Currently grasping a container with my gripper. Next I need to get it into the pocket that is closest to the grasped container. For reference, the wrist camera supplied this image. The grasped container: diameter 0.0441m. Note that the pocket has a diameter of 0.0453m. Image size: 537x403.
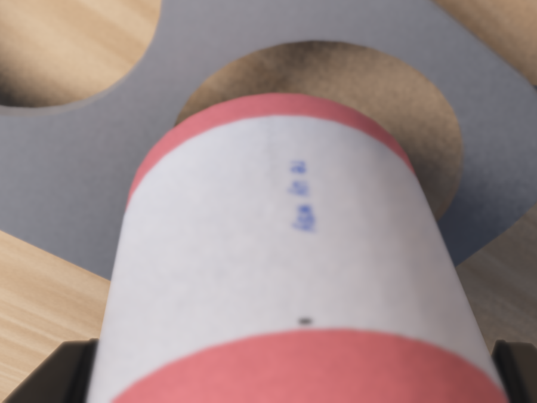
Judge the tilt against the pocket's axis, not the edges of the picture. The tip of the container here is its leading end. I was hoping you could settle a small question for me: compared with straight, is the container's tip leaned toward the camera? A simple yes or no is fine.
No
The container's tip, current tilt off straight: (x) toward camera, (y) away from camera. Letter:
y
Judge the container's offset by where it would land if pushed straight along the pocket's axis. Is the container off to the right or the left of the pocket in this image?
The left
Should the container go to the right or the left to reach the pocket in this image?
The right
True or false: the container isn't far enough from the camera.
False
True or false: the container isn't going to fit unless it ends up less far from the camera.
True
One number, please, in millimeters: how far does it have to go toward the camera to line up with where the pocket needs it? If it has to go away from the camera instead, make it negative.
+5.1 mm
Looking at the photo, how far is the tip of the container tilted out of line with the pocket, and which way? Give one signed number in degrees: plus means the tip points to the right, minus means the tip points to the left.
-5.4°
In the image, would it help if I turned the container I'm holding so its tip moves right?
Yes
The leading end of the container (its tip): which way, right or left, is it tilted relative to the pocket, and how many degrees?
Left, 5.4°
